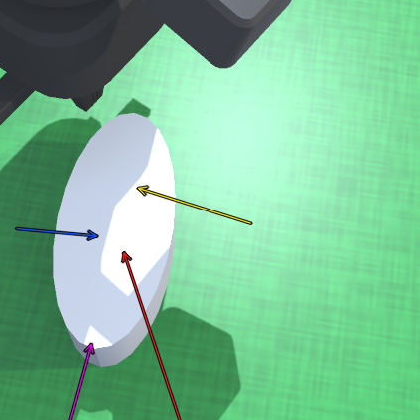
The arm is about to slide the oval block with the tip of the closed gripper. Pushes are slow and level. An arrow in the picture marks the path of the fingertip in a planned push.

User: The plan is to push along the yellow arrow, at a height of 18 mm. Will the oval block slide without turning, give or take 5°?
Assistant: No
